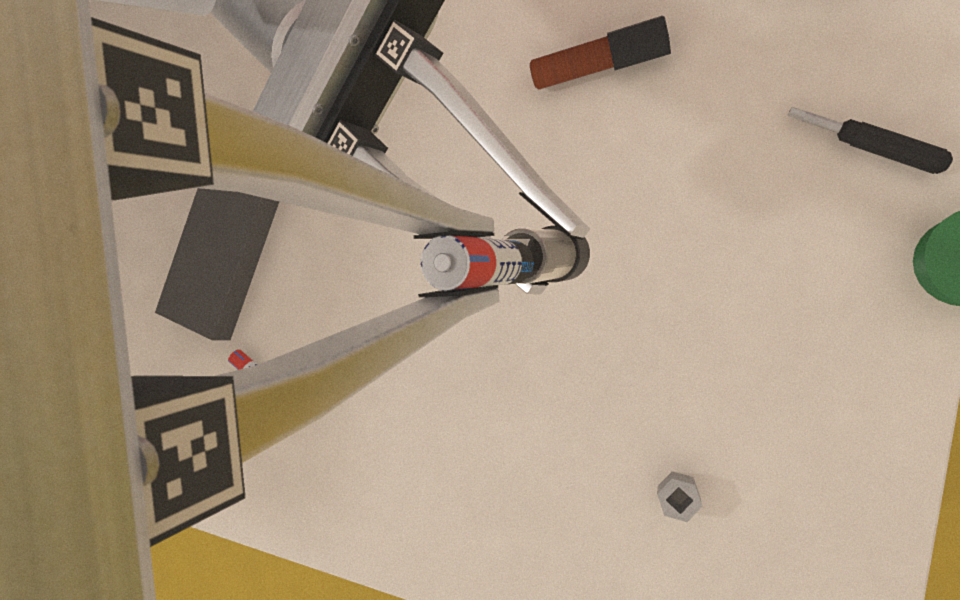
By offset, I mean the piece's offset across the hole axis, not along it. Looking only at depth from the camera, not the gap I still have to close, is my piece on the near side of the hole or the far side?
It's on the far side.
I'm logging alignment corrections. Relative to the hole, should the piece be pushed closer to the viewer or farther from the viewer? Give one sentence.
It should be pushed closer to the viewer.
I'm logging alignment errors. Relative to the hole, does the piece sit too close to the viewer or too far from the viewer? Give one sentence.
It sits too far from the viewer.
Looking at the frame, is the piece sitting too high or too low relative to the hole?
Too low
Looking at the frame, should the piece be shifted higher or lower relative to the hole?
Higher
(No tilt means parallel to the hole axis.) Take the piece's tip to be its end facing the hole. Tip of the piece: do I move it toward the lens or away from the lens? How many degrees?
Toward the lens, 2°
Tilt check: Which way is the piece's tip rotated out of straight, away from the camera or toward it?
The tip is rotated 2° away from the camera.
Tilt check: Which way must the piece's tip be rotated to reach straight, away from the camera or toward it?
The tip must be rotated 2° toward the camera.
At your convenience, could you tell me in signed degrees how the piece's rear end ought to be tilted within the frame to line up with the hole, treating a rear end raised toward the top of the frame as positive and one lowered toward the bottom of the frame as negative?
-2°
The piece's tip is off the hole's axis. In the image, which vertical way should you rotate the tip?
Up
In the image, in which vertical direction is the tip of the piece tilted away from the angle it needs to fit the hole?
Down
